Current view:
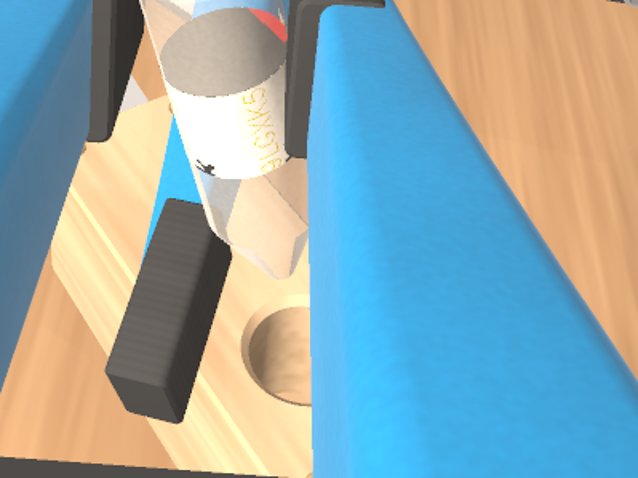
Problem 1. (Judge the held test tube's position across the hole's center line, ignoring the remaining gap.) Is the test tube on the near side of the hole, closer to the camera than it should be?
Yes
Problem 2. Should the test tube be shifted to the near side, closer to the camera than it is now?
No
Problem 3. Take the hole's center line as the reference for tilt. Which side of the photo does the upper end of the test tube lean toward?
The left.
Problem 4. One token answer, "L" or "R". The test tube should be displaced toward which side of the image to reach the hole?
R
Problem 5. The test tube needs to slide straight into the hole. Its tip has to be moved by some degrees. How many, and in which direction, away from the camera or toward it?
3 degrees, toward the camera.
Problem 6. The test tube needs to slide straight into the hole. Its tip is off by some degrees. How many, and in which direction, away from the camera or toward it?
3 degrees, away from the camera.
